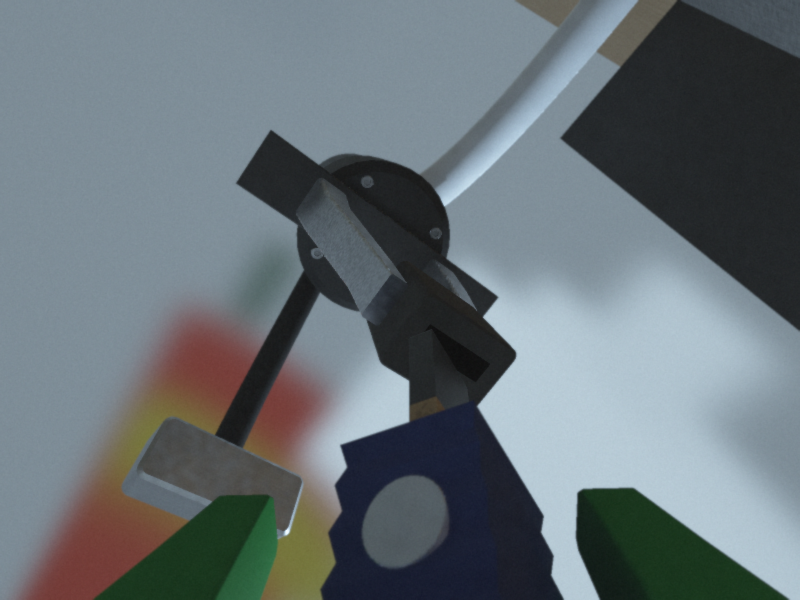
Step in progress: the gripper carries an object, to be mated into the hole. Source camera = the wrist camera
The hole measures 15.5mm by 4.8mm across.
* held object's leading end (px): (438, 361)
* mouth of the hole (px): (453, 354)
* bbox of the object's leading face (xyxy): [410, 329, 465, 391]
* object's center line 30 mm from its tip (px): (452, 531)
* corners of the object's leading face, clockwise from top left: (410, 337), (431, 329), (465, 384), (445, 391)
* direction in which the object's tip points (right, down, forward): [0.01, -0.58, 0.82]
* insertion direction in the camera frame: [-0.18, -0.32, 0.93]
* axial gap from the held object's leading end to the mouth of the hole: 8.4 mm
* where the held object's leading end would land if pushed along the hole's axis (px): (427, 342)
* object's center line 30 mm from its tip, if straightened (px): (506, 477)

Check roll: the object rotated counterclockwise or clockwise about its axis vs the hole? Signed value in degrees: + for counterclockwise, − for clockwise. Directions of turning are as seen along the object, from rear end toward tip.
-24.3

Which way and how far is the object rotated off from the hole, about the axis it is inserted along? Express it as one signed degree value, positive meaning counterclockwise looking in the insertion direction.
-24.3°

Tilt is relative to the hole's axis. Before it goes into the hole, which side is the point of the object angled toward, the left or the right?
It's angled toward the right.

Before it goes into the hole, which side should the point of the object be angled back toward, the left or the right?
It should be angled back toward the left.

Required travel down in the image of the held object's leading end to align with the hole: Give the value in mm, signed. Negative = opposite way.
2.9

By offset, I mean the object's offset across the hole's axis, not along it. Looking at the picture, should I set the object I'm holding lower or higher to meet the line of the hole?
lower

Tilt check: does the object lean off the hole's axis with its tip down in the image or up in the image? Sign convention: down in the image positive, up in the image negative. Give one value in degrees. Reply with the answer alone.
-16.5

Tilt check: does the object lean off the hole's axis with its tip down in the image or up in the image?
up

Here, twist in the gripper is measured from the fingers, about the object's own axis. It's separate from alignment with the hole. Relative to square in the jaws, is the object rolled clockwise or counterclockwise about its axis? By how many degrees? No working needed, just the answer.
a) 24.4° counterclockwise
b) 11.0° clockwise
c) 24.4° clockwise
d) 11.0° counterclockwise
a
